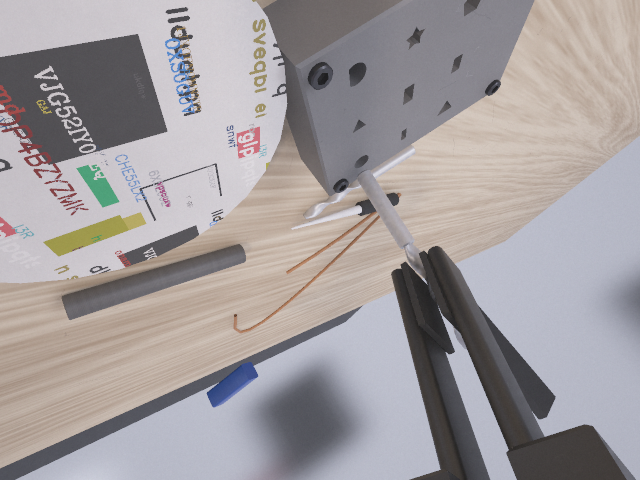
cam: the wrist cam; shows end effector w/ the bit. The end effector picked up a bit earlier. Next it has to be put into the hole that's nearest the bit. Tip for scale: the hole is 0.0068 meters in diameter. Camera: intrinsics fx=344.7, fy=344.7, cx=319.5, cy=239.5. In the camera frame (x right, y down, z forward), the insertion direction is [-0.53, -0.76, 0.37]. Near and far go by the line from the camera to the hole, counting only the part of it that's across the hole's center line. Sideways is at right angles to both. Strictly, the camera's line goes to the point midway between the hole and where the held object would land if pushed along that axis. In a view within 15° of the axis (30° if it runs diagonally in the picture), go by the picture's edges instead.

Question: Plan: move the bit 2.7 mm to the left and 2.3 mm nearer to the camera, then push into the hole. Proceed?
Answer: No. That move goes the wrong way. Swing the bit's tail end 7° to the right and 6° nearer to the camera, pivoting on its leading end. Shift the bit 2.7 mm to the right and 2.3 mm nearer to the camera. Then push it straight in.
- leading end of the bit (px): (362, 173)
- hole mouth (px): (361, 161)
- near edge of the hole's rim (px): (358, 158)
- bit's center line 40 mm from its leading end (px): (416, 258)
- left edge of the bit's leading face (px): (357, 177)
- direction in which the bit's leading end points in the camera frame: [-0.48, -0.85, 0.24]
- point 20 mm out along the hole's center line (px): (392, 197)
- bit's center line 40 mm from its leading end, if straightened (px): (426, 250)
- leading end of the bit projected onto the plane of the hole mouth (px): (358, 168)
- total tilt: 10°
